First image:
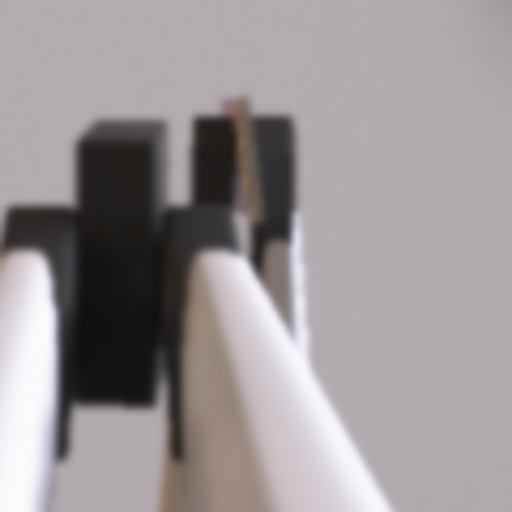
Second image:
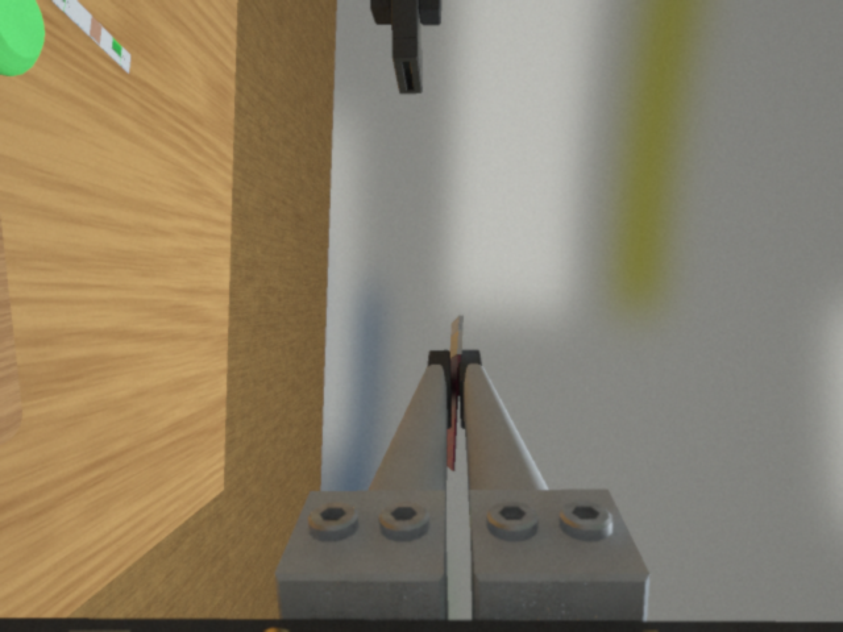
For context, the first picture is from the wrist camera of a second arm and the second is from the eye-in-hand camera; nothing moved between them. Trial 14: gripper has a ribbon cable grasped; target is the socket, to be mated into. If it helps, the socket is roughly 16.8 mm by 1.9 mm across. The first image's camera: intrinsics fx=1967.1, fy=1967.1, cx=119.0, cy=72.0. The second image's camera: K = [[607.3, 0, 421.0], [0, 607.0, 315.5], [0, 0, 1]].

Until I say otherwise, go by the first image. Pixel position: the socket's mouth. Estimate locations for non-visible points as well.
[130, 237]

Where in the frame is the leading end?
[252, 159]

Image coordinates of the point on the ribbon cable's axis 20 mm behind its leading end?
[239, 156]

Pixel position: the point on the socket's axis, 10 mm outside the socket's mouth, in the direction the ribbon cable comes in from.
[135, 224]

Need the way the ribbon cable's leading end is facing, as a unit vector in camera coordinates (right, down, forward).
[0.02, -0.03, -1.00]

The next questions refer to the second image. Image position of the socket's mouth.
[408, 77]

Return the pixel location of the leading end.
[457, 319]

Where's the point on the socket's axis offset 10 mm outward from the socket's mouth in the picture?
[408, 112]

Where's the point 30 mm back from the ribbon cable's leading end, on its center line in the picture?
[451, 432]

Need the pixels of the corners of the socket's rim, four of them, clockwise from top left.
[402, 62], [409, 61], [413, 90], [407, 90]

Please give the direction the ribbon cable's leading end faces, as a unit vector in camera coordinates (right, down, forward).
[0.06, -0.99, 0.15]

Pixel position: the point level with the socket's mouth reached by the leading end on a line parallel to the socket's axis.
[451, 78]

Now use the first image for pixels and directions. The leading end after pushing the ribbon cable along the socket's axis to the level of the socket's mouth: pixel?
[262, 222]

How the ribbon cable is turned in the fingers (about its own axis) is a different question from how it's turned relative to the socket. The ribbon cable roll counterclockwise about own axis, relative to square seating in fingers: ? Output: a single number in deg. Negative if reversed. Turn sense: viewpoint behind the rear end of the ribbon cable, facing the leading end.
-7

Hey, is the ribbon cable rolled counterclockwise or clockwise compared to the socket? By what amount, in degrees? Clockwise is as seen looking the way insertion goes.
clockwise, 7°

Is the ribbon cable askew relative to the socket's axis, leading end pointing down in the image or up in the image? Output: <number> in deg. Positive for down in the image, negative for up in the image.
-4

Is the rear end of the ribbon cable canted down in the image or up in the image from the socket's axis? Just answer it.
down

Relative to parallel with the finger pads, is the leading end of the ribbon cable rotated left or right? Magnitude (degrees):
right, 4°

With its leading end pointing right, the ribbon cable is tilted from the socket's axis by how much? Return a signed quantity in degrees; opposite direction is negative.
4

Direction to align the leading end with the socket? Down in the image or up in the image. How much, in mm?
down, 1.5 mm

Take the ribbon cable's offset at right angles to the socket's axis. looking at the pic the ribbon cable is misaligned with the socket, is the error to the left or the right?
to the right

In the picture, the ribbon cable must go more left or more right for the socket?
More left
